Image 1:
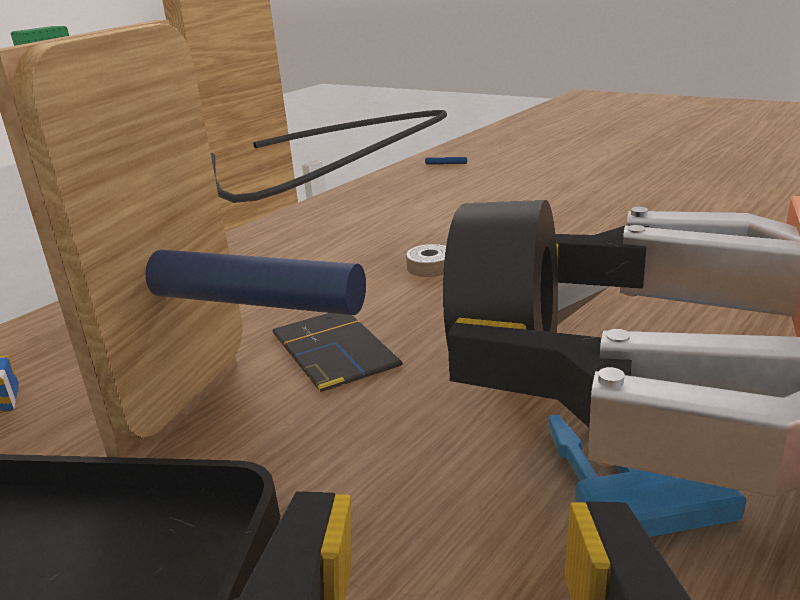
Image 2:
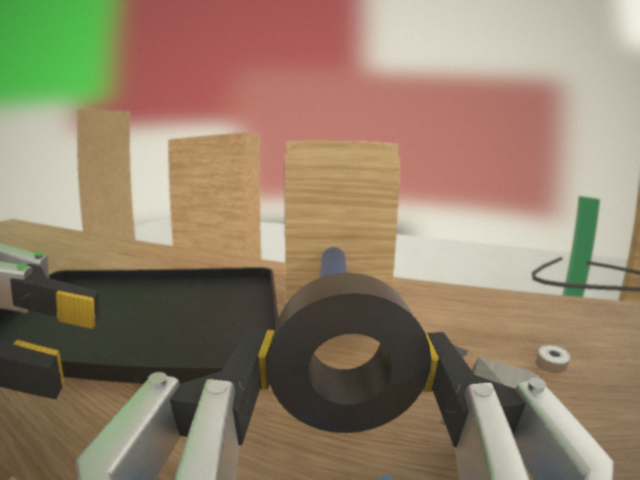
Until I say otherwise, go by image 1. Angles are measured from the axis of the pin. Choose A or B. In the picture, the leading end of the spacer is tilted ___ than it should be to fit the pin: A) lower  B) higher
A

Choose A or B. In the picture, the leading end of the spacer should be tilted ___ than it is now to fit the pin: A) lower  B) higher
B

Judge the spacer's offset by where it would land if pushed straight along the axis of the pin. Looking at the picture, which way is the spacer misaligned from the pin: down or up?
Up

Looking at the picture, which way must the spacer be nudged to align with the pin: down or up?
Down

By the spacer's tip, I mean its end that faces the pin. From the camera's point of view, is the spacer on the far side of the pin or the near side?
The far side

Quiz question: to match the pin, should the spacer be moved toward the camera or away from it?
Toward it
